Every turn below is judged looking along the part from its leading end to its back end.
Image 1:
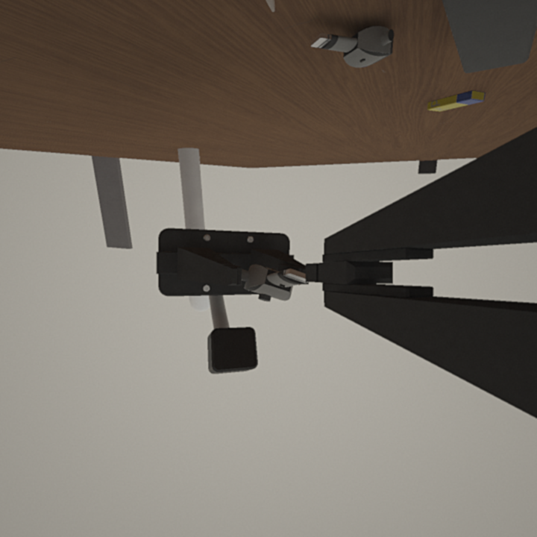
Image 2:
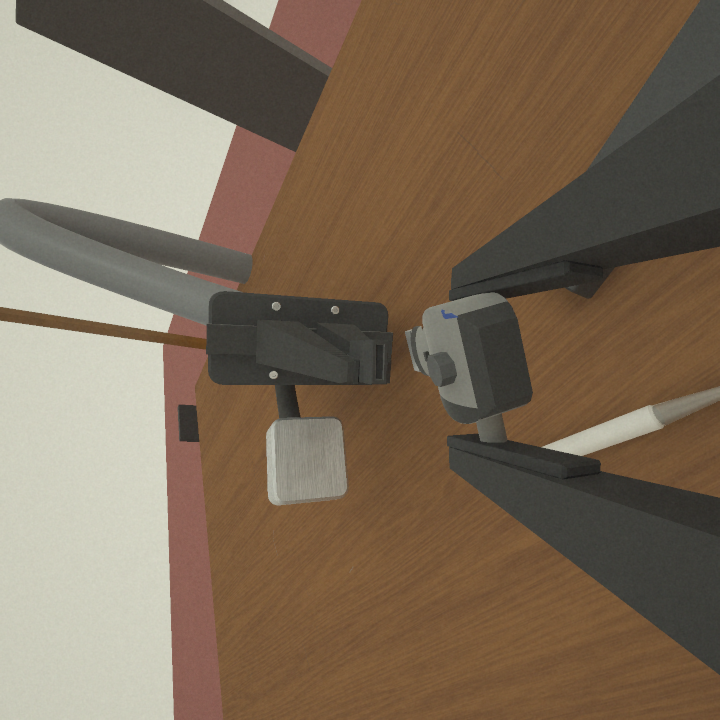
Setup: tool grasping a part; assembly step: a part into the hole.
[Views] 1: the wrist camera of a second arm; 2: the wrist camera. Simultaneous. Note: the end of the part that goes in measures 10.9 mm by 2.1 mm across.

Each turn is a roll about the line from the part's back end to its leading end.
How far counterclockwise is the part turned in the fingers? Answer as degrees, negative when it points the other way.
-17

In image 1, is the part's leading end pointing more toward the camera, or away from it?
toward

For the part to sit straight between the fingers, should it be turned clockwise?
no
